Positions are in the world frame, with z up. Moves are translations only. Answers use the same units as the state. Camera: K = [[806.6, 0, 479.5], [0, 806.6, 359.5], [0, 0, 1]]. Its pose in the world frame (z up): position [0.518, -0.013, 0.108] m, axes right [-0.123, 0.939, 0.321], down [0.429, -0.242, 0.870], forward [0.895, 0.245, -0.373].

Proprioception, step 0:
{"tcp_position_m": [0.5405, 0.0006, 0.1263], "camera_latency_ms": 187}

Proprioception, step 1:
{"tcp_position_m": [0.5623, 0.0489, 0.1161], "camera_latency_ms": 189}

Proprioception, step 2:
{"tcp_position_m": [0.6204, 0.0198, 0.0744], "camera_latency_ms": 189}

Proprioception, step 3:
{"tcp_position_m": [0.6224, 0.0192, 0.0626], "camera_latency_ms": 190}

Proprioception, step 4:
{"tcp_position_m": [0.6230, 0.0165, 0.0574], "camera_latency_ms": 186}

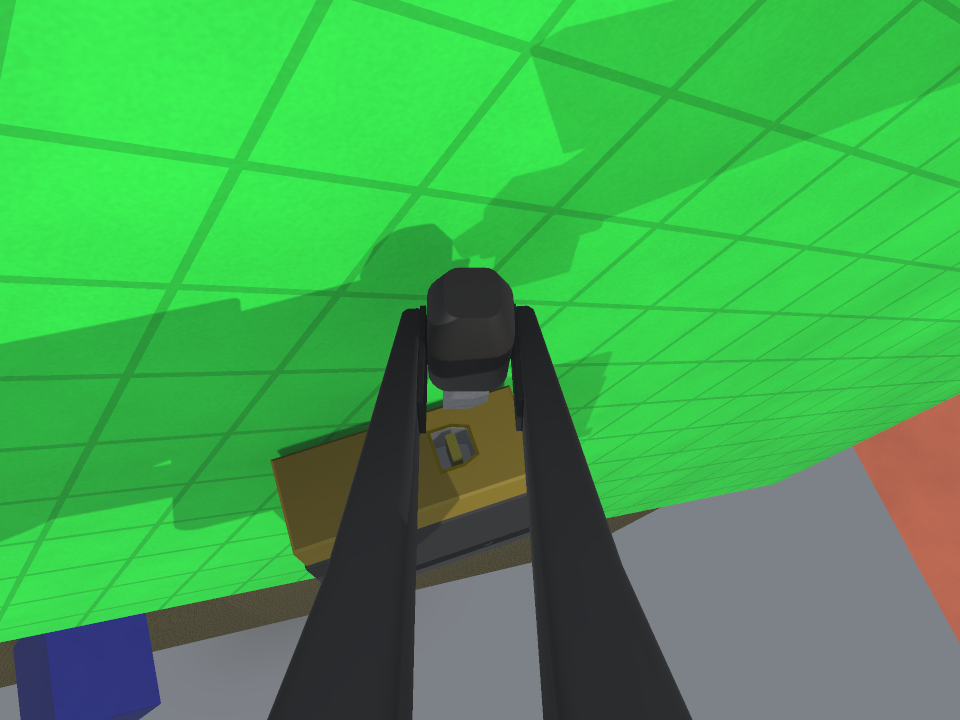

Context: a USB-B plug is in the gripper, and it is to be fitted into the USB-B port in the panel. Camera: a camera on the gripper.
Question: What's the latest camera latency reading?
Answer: 186 ms

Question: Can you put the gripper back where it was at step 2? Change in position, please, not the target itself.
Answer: [-0.0026, 0.0033, 0.0170]
